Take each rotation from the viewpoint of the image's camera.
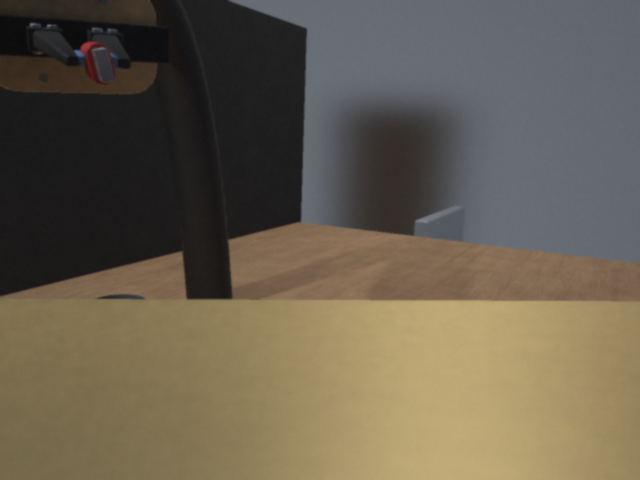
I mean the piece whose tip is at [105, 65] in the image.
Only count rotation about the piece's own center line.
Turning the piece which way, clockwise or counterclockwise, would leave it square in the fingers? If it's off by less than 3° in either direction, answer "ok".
Clockwise
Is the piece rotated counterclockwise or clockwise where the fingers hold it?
Counterclockwise
